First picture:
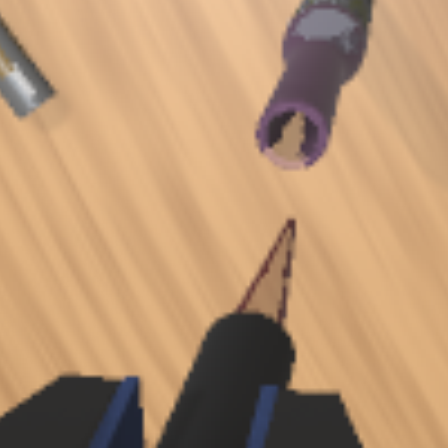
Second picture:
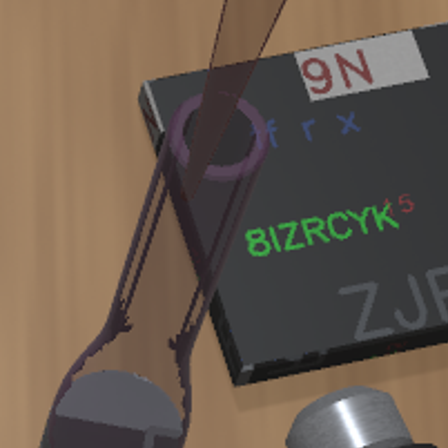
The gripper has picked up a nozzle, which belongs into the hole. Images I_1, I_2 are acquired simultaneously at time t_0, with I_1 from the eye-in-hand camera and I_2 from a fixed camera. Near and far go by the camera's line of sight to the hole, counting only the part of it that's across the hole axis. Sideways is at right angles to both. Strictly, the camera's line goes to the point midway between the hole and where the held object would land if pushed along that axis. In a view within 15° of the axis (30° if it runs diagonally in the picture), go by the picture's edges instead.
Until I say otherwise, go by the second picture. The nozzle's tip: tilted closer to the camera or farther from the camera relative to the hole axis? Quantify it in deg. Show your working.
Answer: Tip at (186, 195)
30 mm back along its center line: (239, 43)
If it were straight, that would be at (235, 52)
The difference has a component of 9.7 px farther from the camera
At about 8.54 px/mm, that's 9.7 / 8.54 = 1.1 mm
Its rear end leans asin(1.1 / 30) = 2° that way, so its tip points closer to the camera
So: Closer, 2°
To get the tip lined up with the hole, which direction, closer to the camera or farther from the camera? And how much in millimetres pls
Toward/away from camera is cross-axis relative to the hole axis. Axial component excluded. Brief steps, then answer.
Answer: The second picture: tip at (186, 195), hole at (219, 134)
The first picture: tip at (291, 222), hole at (292, 135)
Let g be the gap along the axis, d the offset away from the second picture's camera, and s the offset to the right in the second picture
s ≈ -1.2 mm
In the second picture it looks -7.4 mm out along the axis: 0.52 g + 0.85 d = -7.4
In the first picture it looks 12.8 mm out along the axis: 0.27 g - 0.86 d - 0.43 s = 12.8
Solving: g = 6.0 mm, d = -12.4 mm
So: Farther, 12.4 mm
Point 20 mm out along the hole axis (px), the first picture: (279, 172)
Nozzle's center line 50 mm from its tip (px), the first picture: (250, 348)
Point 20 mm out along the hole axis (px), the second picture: (252, 40)
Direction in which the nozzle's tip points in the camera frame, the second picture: [-0.04, 0.44, 0.90]
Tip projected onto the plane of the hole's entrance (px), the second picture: (177, 221)
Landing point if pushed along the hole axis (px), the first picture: (295, 210)
